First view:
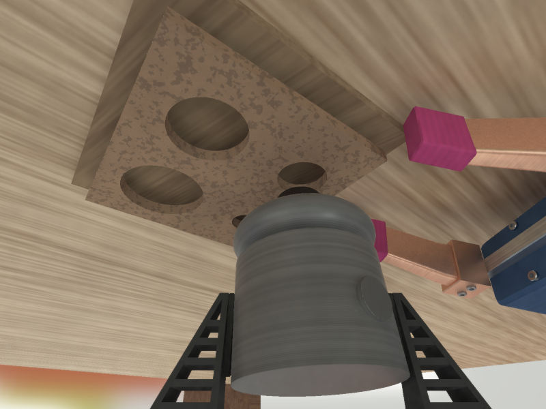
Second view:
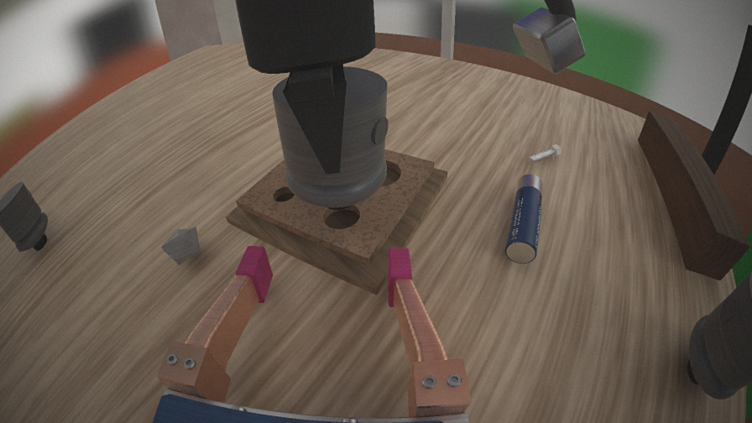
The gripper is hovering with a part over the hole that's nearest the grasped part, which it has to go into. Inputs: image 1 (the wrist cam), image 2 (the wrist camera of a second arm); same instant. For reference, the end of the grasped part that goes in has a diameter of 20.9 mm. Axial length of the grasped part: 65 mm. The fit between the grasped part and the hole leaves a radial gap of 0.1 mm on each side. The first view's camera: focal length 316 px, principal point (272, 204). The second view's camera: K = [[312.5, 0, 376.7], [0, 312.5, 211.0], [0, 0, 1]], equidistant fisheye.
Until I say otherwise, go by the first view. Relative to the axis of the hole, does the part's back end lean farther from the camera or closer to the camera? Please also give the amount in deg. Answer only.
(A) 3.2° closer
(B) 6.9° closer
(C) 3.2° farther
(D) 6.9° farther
A

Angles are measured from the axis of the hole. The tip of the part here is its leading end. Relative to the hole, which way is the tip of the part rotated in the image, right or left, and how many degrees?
Left, 2.2 degrees

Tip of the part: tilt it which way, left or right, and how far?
2.2° to the right

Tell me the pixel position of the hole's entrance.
(302, 178)

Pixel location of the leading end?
(299, 201)

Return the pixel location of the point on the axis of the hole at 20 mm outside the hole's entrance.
(304, 218)

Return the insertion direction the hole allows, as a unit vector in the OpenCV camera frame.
[0.00, -0.82, 0.57]

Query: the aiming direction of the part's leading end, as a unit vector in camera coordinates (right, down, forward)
[-0.03, -0.78, 0.62]

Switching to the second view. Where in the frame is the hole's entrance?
(341, 215)

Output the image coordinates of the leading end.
(338, 197)

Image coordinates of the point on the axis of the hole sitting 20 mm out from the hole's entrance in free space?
(336, 188)

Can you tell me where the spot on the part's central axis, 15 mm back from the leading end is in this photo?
(336, 176)

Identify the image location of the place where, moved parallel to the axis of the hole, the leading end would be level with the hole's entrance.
(340, 213)

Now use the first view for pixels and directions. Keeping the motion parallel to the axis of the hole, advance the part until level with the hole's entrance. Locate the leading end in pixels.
(297, 179)
